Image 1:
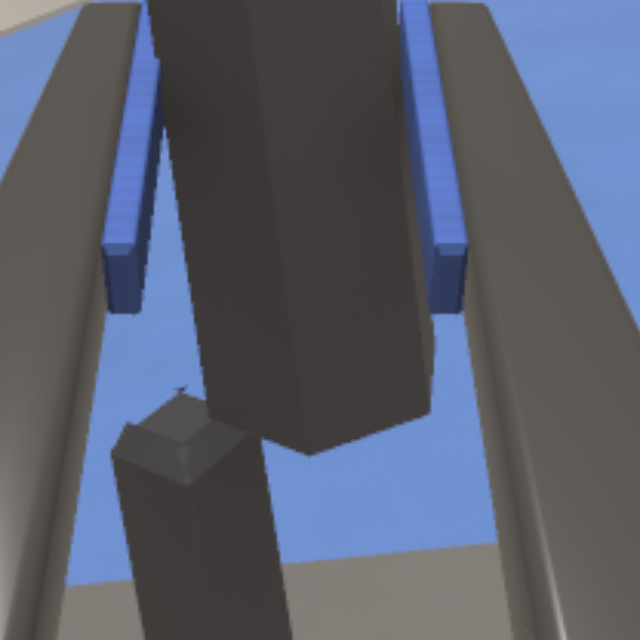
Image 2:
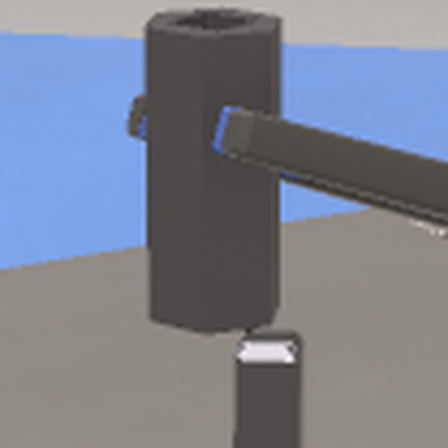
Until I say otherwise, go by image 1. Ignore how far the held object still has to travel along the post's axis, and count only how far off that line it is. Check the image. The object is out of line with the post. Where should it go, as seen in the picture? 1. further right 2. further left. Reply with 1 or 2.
2
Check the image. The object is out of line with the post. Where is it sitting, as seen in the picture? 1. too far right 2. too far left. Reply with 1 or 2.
1
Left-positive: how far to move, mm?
13 mm
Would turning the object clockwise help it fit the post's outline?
No.
